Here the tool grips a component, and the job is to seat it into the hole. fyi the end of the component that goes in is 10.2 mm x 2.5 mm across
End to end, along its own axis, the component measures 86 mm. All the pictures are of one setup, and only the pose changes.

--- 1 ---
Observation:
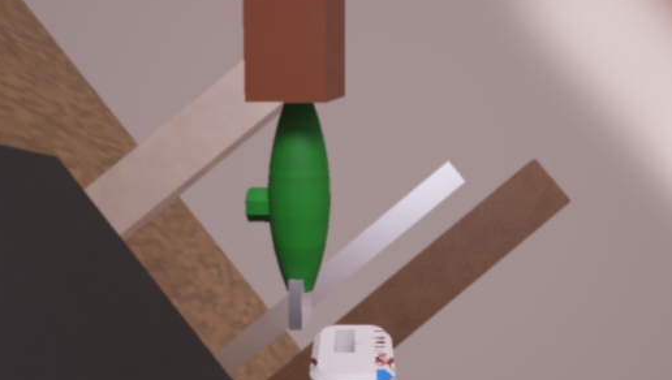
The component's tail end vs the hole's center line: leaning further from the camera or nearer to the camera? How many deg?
0°
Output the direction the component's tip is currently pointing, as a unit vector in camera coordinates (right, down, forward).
[-0.01, 0.99, 0.15]

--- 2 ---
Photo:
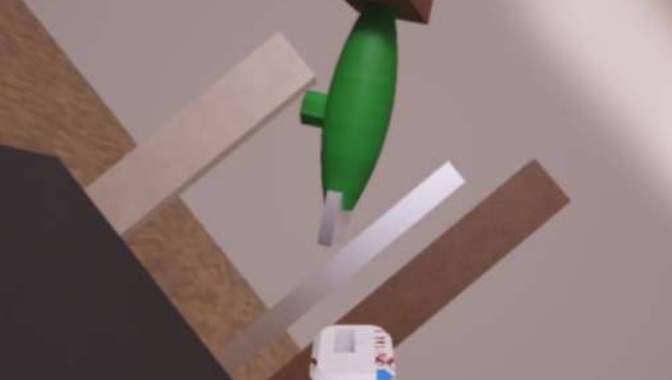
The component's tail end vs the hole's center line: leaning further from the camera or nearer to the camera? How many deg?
further, 5°
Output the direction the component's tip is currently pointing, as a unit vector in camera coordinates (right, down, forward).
[-0.21, 0.98, 0.05]

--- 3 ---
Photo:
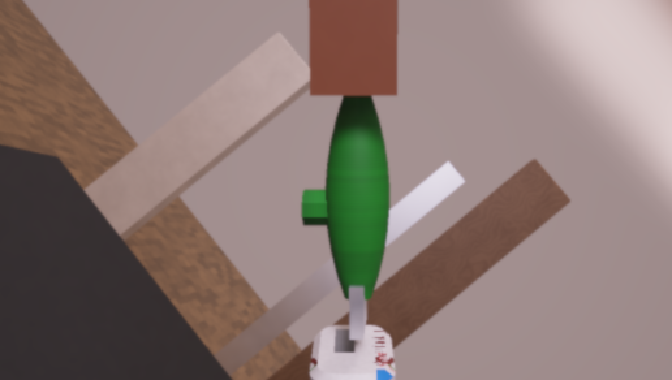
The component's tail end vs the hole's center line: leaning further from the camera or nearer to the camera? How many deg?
further, 2°
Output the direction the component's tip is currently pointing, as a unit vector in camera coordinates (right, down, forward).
[0.00, 0.99, 0.12]

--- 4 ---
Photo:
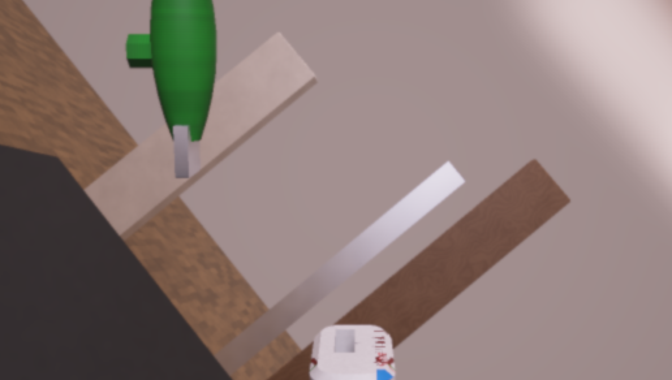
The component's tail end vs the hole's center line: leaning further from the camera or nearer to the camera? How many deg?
0°
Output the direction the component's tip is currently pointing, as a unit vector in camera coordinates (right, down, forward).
[-0.01, 0.99, 0.15]

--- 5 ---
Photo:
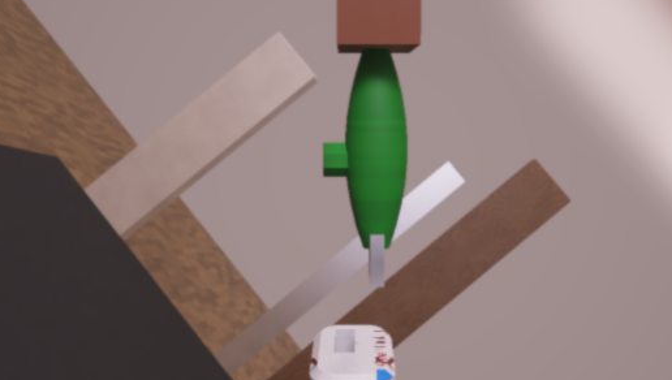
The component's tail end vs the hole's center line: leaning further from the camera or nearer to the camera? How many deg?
further, 3°
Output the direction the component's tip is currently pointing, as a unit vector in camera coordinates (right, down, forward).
[0.00, 1.00, 0.09]

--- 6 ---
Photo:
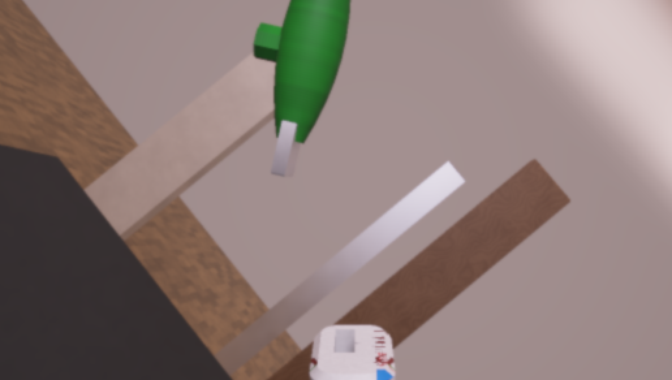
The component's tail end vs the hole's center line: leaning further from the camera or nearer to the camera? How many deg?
further, 7°
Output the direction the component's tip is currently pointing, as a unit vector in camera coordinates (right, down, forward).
[-0.22, 0.97, 0.00]

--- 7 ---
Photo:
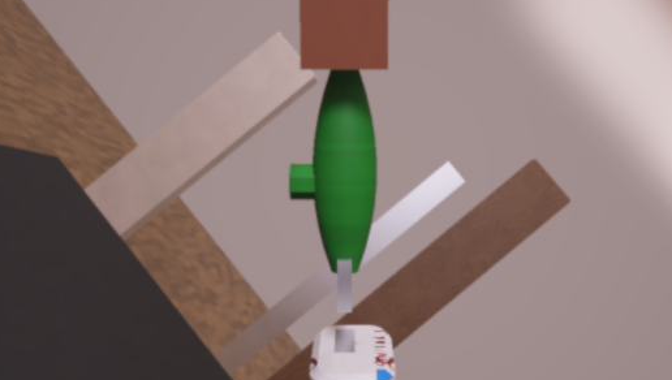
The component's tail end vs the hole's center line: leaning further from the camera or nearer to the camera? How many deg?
0°
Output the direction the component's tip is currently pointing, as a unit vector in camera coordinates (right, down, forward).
[-0.01, 0.99, 0.15]

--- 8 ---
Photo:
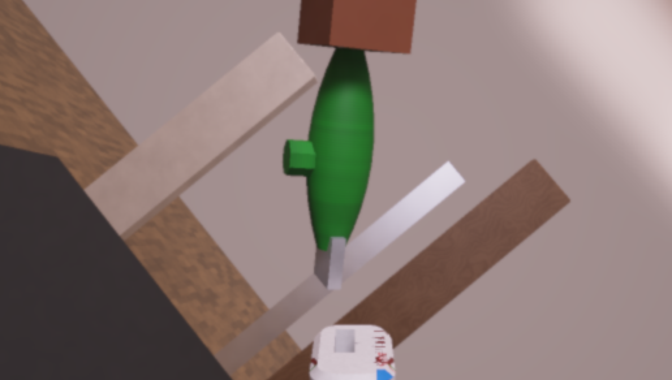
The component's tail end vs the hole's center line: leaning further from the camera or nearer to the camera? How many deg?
0°
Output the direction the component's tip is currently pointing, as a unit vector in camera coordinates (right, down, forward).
[-0.11, 0.98, 0.14]
